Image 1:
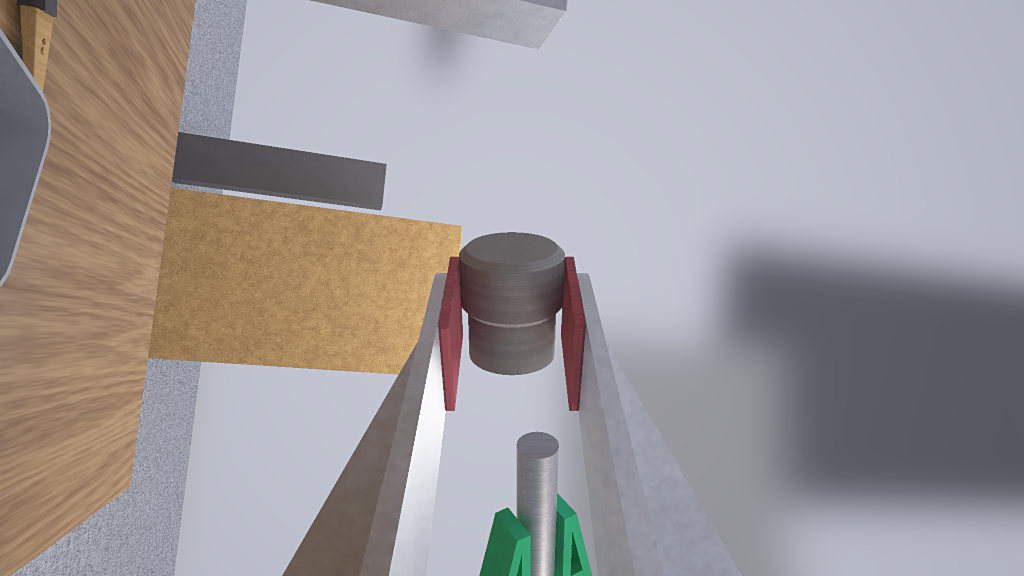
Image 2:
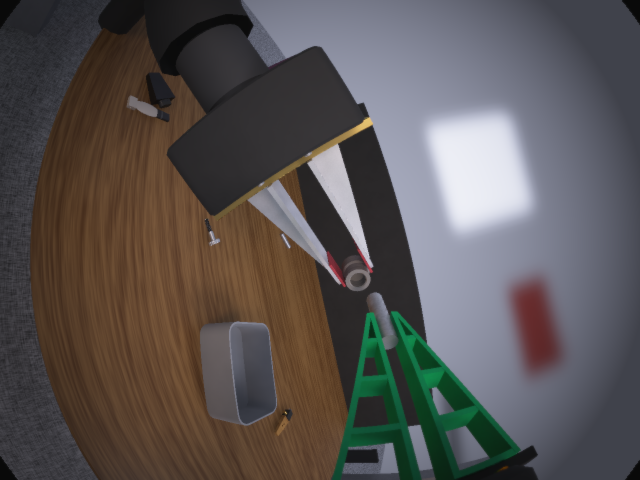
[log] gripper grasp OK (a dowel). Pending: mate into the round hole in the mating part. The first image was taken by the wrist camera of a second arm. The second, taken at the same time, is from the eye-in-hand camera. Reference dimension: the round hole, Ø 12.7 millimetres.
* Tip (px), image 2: (374, 299)
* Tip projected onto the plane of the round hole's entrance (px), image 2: (367, 279)
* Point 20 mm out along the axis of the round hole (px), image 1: (512, 422)
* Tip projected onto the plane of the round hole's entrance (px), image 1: (539, 346)
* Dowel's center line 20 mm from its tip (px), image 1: (536, 504)
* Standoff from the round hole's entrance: 29.1 mm
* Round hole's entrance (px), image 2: (358, 280)
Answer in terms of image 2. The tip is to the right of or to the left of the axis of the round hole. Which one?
Right
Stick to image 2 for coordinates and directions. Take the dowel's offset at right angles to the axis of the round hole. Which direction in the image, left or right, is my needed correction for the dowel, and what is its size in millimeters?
Left, 7.1 mm
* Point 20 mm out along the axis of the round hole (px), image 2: (361, 293)
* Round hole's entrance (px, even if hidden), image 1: (512, 352)
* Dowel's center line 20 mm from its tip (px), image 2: (380, 316)
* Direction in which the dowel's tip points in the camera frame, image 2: [0.00, -0.34, 0.94]
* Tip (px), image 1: (537, 444)
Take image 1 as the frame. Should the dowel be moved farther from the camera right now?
No
